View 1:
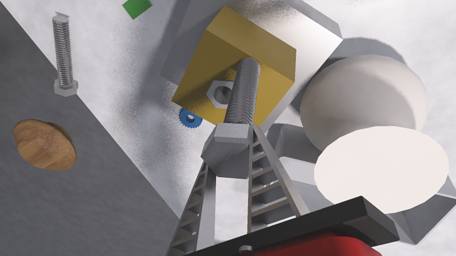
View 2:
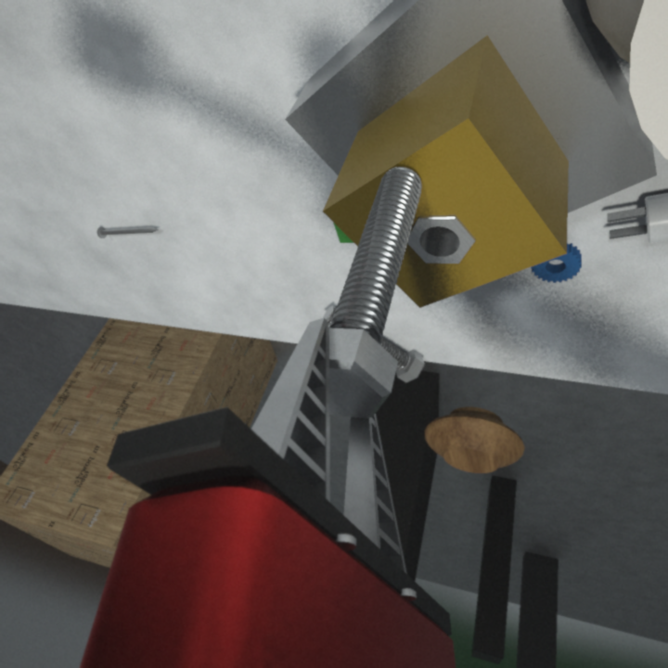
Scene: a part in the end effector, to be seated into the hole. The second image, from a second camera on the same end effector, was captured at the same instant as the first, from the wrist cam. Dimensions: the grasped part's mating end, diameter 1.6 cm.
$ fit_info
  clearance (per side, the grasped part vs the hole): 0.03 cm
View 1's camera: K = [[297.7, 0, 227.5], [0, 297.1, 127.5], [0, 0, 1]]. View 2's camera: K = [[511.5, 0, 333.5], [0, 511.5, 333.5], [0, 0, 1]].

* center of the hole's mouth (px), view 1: (223, 95)
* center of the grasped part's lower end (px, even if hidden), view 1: (249, 67)
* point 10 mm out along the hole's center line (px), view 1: (220, 102)
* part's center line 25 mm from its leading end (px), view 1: (245, 84)
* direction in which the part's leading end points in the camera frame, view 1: [0.14, -0.59, 0.79]
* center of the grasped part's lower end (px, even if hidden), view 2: (401, 184)
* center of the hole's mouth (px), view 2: (439, 242)
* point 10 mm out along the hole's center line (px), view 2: (435, 258)
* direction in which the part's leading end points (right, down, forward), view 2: [0.26, -0.74, 0.62]
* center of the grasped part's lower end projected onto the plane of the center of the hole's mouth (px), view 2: (402, 183)
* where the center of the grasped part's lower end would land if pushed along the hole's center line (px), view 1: (249, 67)
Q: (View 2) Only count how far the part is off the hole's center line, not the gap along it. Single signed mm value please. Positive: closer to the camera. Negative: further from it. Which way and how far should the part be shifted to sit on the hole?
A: -24.3
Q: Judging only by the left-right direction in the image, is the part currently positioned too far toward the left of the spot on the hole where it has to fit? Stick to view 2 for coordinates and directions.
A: Yes
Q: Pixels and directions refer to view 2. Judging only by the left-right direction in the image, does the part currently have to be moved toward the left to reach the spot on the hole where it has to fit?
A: No
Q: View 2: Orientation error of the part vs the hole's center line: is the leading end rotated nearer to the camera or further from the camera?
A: further
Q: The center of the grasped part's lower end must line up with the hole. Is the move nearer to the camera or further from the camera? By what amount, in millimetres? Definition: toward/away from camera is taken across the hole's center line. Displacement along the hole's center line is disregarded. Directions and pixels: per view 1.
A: 30.0 mm further
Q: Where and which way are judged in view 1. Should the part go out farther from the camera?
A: Yes
